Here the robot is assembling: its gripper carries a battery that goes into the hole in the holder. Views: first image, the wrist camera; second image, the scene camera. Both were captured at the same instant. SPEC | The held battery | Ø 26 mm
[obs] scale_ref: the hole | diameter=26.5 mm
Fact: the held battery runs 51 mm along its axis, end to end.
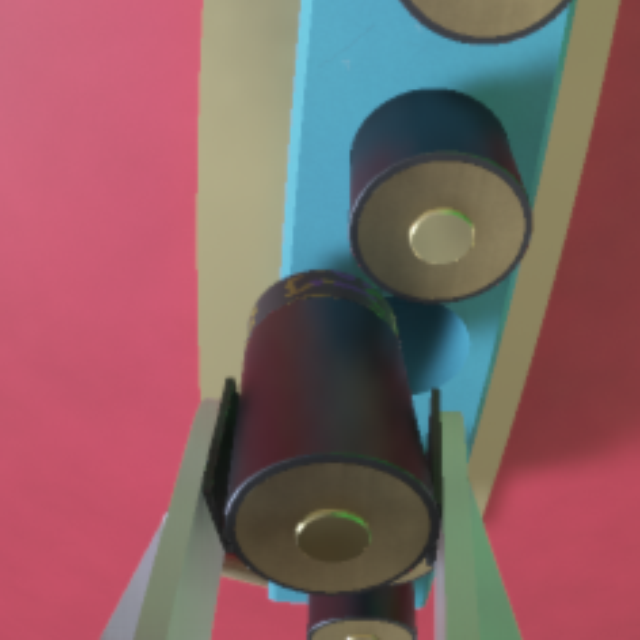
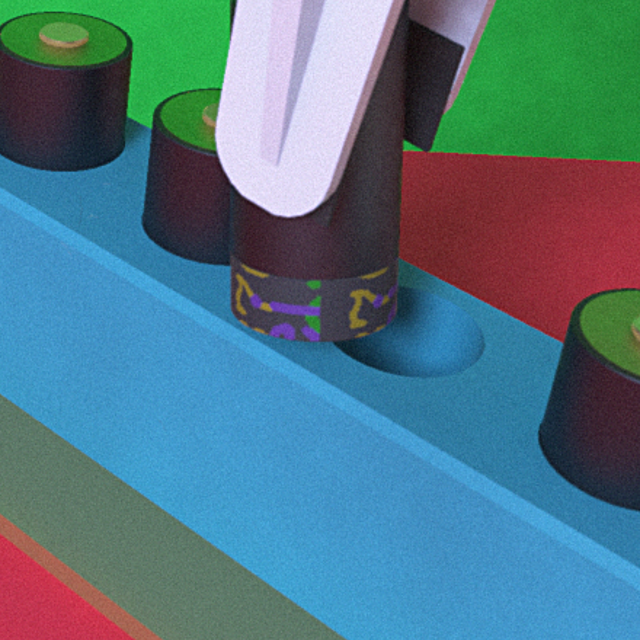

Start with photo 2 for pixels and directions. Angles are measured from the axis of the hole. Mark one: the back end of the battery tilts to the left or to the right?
left
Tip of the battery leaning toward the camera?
Yes
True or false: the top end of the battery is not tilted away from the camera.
False
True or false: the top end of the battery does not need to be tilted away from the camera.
True
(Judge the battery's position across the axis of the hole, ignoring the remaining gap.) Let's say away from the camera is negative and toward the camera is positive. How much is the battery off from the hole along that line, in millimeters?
+8.5 mm
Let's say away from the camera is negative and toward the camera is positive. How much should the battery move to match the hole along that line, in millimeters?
-8.5 mm
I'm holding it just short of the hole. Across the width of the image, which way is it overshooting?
To the left.
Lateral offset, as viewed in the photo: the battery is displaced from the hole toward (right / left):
Left
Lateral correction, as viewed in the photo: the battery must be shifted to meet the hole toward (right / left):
Right
